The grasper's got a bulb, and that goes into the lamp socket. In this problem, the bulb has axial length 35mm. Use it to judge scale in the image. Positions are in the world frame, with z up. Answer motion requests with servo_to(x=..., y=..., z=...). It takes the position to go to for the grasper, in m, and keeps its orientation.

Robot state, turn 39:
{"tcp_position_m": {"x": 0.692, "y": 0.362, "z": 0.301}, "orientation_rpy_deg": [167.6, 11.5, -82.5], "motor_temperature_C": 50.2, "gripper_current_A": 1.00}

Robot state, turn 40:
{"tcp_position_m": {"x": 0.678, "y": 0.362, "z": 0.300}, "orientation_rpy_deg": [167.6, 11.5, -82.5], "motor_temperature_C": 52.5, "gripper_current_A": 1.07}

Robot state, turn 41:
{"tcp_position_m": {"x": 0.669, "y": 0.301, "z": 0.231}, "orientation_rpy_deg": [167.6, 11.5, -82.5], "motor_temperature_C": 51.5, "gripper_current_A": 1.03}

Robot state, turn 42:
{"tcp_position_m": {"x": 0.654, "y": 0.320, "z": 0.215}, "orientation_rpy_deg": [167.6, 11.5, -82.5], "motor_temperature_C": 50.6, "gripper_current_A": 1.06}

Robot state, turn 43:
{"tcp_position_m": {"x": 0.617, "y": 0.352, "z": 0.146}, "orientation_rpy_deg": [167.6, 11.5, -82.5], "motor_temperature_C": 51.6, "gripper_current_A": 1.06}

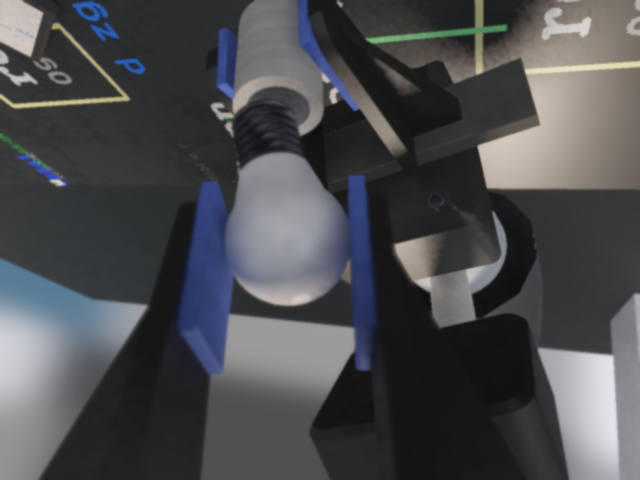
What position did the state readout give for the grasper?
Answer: {"x": 0.617, "y": 0.352, "z": 0.146}
